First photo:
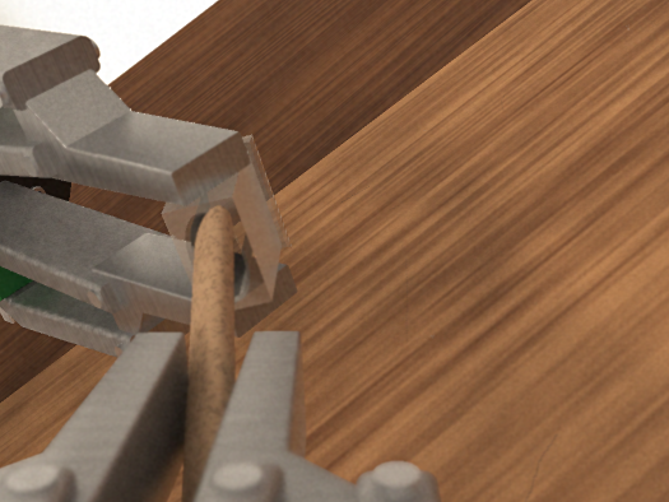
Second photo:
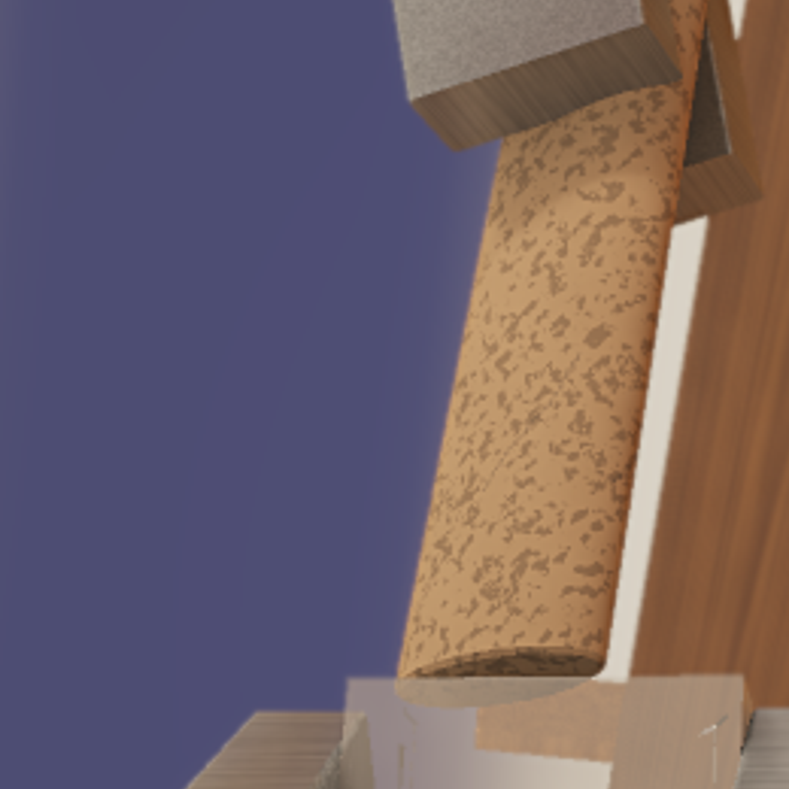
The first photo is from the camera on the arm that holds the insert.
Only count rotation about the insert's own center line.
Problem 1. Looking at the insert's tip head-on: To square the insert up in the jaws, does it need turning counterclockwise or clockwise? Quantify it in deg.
15.5° clockwise
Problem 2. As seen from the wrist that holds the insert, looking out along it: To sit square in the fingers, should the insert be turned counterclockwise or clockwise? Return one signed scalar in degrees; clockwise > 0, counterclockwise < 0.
-15.5
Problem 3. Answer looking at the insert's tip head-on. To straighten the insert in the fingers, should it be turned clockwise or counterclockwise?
clockwise
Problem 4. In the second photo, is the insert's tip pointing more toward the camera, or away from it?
toward
